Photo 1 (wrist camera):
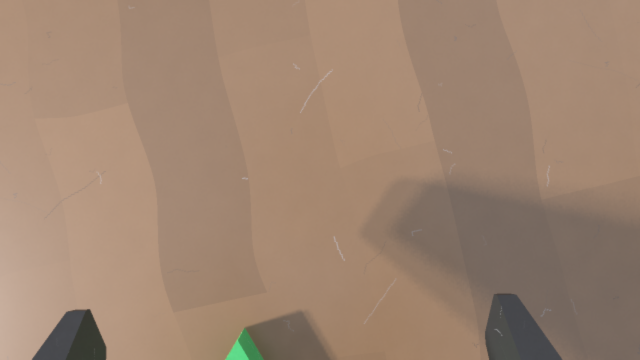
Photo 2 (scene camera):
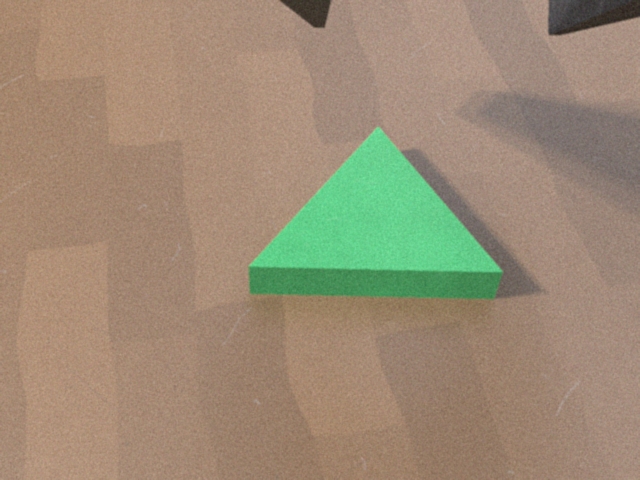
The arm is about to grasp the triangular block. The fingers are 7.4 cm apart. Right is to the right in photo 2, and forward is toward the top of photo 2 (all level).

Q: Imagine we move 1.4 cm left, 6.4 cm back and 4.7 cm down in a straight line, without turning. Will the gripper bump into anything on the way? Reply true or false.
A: true
